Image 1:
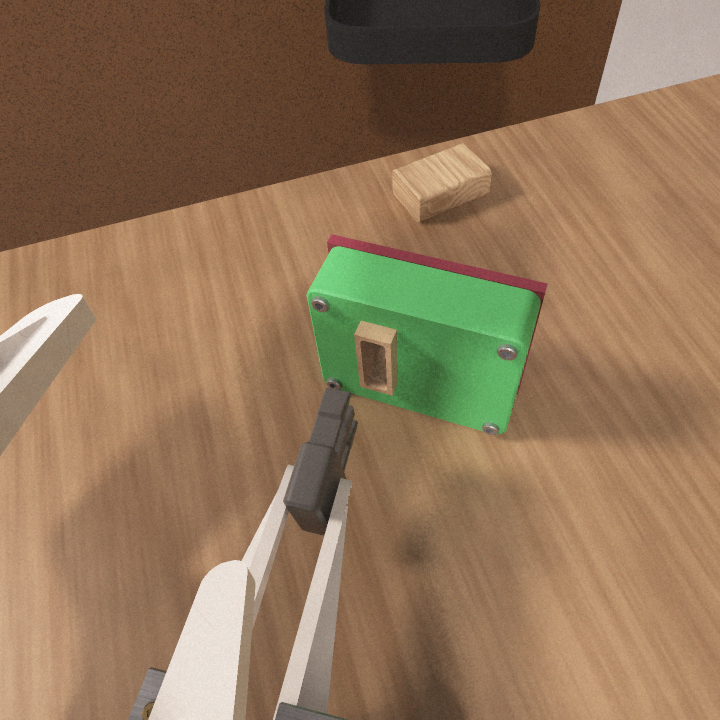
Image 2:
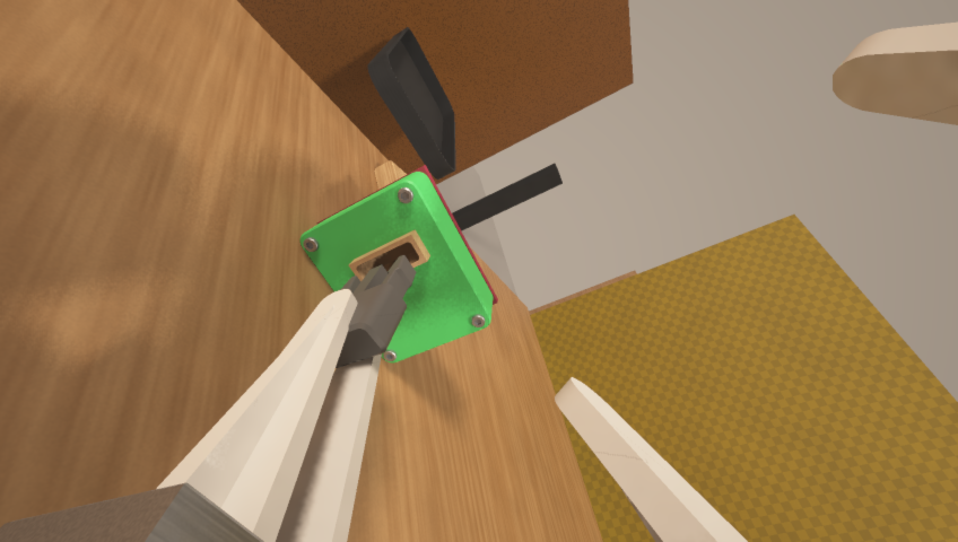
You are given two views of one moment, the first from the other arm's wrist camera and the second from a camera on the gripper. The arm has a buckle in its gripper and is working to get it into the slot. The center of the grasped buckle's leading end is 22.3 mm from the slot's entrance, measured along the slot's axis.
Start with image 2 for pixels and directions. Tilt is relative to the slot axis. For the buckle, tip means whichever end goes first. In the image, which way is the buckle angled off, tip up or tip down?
Tip up

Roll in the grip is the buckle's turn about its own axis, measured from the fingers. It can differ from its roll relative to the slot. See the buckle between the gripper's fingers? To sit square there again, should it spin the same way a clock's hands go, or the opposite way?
It should spin the same way as a clock's hands, by 10°.

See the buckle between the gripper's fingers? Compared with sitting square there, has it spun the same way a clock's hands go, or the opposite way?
It has spun the opposite way to a clock's hands, by 10°.

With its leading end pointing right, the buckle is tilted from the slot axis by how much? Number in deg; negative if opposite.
3

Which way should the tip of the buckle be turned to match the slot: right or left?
Left

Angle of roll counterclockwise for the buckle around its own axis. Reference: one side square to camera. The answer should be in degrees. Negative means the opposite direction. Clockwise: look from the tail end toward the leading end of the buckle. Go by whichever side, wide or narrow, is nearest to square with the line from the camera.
-28

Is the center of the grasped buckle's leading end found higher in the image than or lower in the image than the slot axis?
Higher

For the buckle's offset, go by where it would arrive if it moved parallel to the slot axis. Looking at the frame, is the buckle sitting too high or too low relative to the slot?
Too high

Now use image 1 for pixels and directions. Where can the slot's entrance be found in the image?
[374, 366]

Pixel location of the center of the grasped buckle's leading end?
[342, 406]

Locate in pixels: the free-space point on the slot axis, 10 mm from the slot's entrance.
[363, 390]

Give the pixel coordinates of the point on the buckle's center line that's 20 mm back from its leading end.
[324, 466]

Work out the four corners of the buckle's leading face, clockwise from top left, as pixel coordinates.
[325, 387], [350, 392], [358, 423], [335, 419]

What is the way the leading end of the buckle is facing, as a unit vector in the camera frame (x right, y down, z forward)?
[0.24, -0.86, 0.44]

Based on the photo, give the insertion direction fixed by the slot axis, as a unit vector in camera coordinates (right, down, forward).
[0.34, -0.78, 0.52]

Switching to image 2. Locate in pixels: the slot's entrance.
[387, 263]

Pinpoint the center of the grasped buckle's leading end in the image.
[383, 275]

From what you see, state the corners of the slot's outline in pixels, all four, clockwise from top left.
[354, 267], [409, 240], [420, 259], [366, 284]

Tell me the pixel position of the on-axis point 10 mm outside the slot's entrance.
[379, 273]

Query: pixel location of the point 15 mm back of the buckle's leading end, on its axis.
[365, 302]

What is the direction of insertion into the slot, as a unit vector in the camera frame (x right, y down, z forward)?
[0.08, -0.41, 0.91]

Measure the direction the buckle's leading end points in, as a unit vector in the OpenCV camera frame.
[0.13, -0.53, 0.84]

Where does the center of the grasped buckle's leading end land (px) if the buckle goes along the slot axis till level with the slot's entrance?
[401, 251]

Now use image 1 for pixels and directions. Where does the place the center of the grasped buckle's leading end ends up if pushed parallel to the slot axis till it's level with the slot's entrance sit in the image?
[367, 351]

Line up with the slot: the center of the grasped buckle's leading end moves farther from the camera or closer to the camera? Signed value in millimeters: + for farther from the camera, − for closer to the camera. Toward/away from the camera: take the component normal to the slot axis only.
7
